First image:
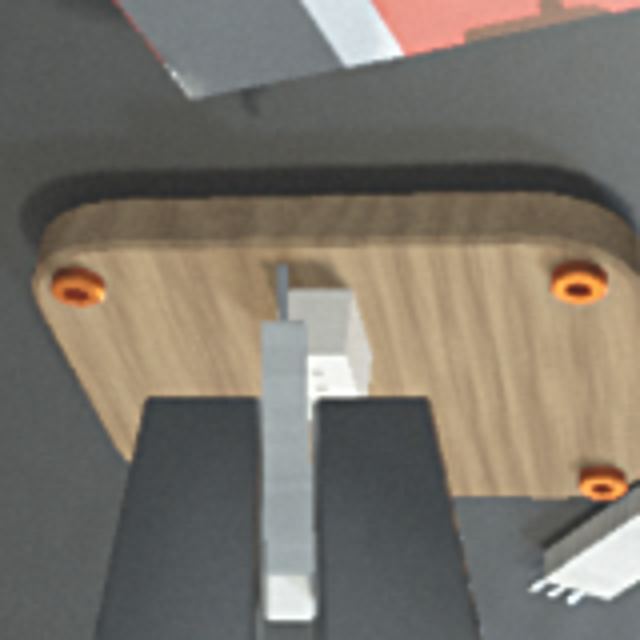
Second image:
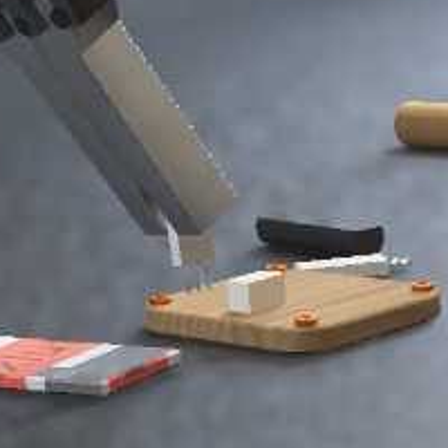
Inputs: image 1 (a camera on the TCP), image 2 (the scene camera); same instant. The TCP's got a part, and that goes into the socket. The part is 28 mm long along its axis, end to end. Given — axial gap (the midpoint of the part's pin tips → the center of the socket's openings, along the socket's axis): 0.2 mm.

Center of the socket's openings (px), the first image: (321, 388)
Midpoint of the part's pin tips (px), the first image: (282, 286)

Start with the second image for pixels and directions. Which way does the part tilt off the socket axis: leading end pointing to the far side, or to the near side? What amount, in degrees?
Near side, 6 degrees
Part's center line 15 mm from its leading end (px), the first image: (286, 448)
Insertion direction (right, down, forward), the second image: [0.09, 0.97, 0.20]
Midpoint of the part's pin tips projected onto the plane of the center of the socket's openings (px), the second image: (199, 292)
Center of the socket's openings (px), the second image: (255, 276)
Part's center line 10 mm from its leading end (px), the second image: (192, 245)

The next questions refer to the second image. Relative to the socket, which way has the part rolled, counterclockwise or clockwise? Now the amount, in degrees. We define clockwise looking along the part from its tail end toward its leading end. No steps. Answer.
Clockwise, 11 degrees

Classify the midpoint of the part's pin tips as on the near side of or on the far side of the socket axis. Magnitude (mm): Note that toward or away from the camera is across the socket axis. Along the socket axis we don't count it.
Near side, 12 mm

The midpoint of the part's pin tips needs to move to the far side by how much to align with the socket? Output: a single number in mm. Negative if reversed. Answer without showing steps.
12
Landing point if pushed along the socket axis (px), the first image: (283, 284)
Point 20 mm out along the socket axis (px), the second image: (249, 186)
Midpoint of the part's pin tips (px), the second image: (199, 290)
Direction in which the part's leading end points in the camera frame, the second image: [0.16, 0.98, 0.10]
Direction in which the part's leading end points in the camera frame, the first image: [-0.02, -0.84, 0.54]

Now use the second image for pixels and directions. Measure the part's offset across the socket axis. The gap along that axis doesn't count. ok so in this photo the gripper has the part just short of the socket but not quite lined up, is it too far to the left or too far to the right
too far to the left

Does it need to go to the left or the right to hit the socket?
right

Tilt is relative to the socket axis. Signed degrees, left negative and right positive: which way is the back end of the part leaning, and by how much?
-5°

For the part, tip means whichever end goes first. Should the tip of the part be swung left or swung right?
It should be swung left.
